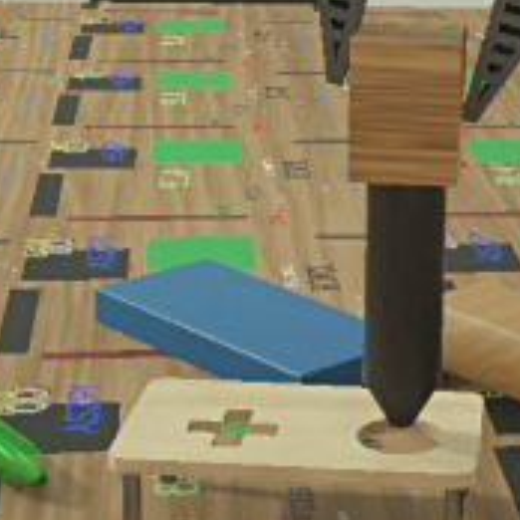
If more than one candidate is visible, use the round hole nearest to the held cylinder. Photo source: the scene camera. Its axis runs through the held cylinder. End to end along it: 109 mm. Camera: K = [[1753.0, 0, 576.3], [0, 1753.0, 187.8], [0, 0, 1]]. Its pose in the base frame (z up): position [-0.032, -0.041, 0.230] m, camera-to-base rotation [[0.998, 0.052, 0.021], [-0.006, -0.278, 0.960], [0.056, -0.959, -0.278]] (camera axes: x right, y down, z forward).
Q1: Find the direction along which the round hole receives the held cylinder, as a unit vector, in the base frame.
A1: [0.00, 0.00, -1.00]
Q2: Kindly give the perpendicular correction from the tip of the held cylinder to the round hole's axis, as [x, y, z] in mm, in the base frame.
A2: [0.0, -1.2, 0.0]
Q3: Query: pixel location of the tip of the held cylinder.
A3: [401, 423]
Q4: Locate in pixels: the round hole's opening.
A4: [400, 435]
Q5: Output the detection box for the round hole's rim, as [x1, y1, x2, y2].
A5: [356, 417, 444, 454]
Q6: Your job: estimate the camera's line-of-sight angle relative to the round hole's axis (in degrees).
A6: 66
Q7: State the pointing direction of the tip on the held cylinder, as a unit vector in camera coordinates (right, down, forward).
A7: [-0.05, 0.96, 0.27]
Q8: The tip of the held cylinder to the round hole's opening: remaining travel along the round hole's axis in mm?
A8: 3.2 mm
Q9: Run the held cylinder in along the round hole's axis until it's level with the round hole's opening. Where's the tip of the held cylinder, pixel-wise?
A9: [401, 434]
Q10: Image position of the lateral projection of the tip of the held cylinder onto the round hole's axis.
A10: [400, 425]
